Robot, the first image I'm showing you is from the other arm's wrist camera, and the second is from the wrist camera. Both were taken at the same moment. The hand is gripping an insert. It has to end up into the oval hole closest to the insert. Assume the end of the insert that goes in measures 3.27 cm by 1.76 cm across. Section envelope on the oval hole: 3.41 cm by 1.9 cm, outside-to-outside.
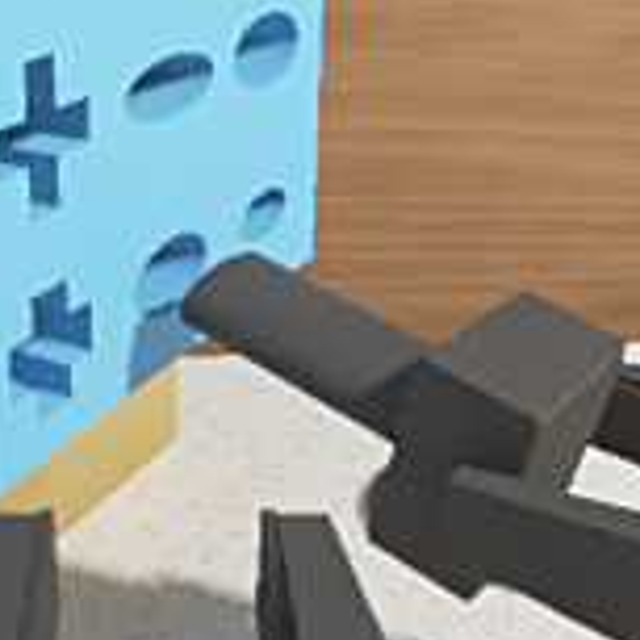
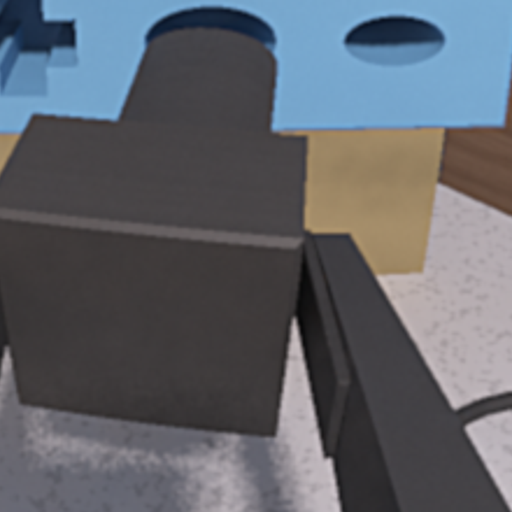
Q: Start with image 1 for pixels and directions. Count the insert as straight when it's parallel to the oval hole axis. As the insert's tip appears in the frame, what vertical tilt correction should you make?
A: Tip tilted down
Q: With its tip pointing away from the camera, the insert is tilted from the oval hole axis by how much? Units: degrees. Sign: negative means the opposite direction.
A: 5
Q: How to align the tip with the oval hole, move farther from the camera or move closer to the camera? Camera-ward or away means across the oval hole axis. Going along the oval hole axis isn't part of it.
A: Farther
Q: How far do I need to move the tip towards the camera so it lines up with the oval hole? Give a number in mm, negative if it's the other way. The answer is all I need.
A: -0.9
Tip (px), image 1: x=224, y=288
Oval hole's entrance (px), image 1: x=172, y=273
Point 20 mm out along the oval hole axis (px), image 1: x=245, y=291
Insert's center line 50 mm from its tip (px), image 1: x=400, y=385
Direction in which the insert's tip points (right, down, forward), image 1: [-0.73, -0.43, 0.53]
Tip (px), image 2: x=210, y=61
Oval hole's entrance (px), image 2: x=210, y=41
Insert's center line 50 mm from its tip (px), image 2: x=178, y=189
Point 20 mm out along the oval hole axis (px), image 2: x=215, y=68
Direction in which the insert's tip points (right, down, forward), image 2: [0.17, -0.50, 0.85]
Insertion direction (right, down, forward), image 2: [0.00, -0.35, 0.94]
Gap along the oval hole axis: 15.2 mm
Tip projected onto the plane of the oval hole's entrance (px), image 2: x=206, y=42
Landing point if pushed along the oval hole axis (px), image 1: x=169, y=275
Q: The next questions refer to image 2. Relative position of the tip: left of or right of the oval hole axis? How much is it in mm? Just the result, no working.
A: Left, 1.1 mm
